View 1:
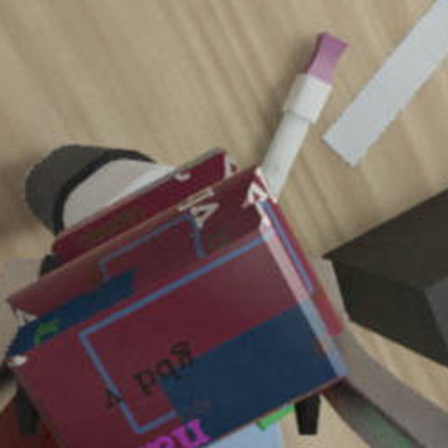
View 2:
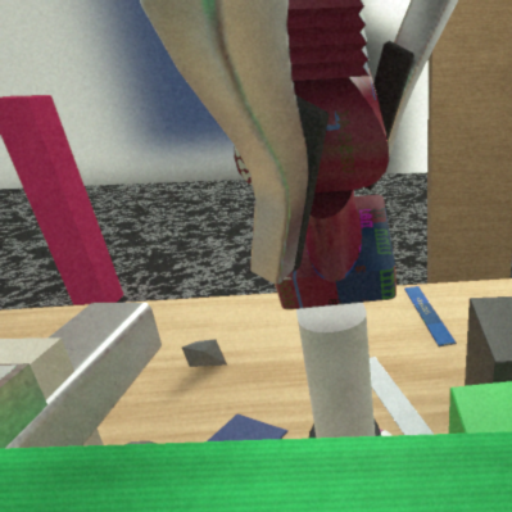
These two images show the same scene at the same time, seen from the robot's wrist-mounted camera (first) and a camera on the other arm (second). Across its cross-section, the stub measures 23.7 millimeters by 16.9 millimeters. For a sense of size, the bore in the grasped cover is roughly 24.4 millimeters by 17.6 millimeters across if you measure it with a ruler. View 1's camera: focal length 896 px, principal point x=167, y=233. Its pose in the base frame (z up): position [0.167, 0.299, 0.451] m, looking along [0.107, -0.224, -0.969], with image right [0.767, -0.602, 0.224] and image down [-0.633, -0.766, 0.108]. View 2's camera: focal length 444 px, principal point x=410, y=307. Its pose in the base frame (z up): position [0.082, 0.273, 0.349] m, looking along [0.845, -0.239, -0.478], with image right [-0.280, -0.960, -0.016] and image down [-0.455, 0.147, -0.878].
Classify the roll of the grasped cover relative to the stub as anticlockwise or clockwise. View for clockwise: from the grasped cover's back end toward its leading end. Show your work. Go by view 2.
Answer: Across its leading end, its midline runs from x=286, y=266 to x=390, y=257
Matched to the stub, that would run from x=286, y=271 to x=389, y=252
So it's rolled about 9° clockwise
So: Clockwise

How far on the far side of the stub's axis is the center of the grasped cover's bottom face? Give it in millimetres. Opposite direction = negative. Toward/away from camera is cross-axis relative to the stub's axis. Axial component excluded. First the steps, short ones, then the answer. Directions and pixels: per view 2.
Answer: View 2: leading end at x=338, y=262, stub at x=330, y=308
View 1: leading end at x=173, y=255, stub at x=153, y=226
Let g be the gap along the axis, d the offset away from view 2's camera, and s the offset to the right in view 2
s ≈ 3.2 mm
In view 2 it looks 10.8 mm out along the axis: 0.88 g + 0.47 d - 0.01 s = 10.8
In view 1 it looks 2.9 mm across the axis (down is positive): -0.86 d + 0.51 s = 2.9
Solving: g = 13.1 mm, d = -1.5 mm
So: -1.5

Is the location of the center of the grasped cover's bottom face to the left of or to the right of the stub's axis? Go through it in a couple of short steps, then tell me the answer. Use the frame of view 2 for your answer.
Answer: Leading end at x=338, y=262, stub at x=330, y=308
Gap along the axis ≈ 13.0 mm
Pushed straight on, it lands at x=343, y=309
Its miss has a component of 12.9 px to the right
Scale that way ≈ 4.0 px/mm
Offset = 12.9 / 4.0 = 3.2 mm
So: Right

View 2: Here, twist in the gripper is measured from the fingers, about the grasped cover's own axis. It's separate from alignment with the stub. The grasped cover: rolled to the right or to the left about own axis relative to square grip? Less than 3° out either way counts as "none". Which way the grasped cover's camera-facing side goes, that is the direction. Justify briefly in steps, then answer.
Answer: Across its leading end, its midline runs from x=286, y=266 to x=390, y=257
Square in the fingers, that would run from x=294, y=251 to x=386, y=272
So it's rolled about 29° to the right
So: Right

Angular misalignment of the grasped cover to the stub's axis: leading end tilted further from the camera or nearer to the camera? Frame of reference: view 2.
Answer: Further

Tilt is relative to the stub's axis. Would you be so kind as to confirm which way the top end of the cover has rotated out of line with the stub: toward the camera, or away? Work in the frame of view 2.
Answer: Toward
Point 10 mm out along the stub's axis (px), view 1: x=166, y=232
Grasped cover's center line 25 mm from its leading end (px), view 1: x=174, y=295
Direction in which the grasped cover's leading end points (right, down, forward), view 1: [0.00, -0.20, 0.98]
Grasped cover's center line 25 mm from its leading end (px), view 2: x=323, y=161
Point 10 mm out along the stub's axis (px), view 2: x=326, y=272
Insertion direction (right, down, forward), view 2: [0.02, 0.88, 0.48]
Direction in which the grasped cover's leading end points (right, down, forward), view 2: [0.02, 0.74, 0.67]
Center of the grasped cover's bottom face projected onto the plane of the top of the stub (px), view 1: x=156, y=245
